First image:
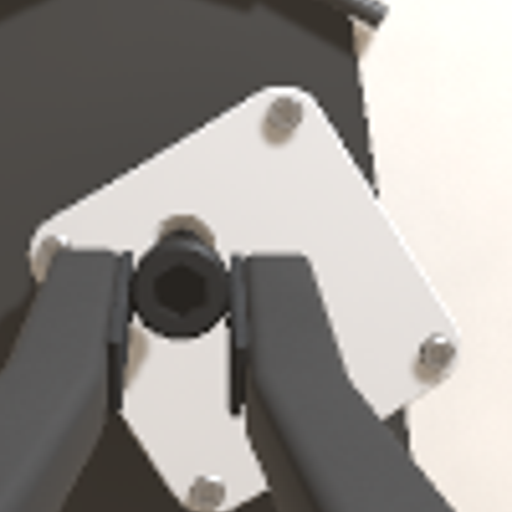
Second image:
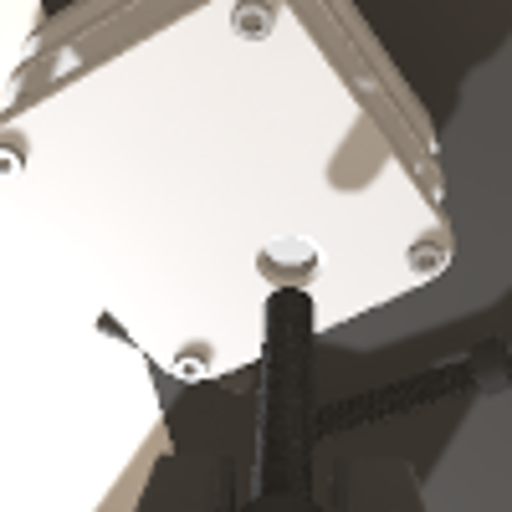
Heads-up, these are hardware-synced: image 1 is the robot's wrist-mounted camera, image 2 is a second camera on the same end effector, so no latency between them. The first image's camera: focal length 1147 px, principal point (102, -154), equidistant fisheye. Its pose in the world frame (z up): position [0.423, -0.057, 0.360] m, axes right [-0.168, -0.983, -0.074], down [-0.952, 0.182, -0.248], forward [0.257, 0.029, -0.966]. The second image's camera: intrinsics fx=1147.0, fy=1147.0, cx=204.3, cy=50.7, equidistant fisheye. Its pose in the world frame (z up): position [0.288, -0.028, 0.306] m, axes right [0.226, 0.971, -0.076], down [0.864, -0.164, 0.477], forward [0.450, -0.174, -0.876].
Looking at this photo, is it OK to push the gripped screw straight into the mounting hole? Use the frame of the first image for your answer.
Yes. It's lined up and straight, so slide it straight in.
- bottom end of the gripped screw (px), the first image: (182, 251)
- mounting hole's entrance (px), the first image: (182, 246)
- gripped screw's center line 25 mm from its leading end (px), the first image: (181, 268)
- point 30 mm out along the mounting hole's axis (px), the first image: (181, 266)
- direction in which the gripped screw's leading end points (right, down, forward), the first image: [0.07, 0.25, 0.97]
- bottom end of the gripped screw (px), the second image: (289, 303)
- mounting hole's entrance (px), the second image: (290, 262)
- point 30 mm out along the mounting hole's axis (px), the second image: (286, 393)
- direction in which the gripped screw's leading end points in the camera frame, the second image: [0.08, -0.48, 0.87]
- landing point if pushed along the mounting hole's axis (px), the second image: (290, 263)
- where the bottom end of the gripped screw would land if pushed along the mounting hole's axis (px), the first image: (182, 245)
